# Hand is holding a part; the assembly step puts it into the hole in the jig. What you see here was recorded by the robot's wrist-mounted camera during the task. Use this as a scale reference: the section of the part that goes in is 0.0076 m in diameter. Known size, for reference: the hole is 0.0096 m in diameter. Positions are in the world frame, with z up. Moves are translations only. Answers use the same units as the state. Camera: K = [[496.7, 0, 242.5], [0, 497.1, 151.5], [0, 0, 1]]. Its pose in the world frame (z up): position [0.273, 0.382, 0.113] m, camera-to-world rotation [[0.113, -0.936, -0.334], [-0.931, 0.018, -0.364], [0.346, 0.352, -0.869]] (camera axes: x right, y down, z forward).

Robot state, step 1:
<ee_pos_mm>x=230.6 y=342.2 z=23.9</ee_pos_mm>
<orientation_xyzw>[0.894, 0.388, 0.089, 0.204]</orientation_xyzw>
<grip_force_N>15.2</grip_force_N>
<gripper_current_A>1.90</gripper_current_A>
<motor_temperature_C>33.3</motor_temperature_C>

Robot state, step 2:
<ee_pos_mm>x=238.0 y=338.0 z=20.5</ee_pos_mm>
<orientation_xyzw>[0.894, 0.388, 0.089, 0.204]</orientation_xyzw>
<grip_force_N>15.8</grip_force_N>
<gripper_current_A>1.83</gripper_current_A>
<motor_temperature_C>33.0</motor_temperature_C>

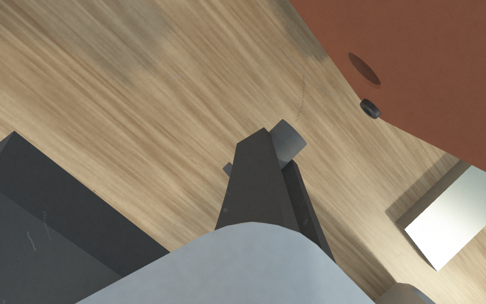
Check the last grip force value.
15.8 N

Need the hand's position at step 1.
x=230.6 y=342.2 z=23.9
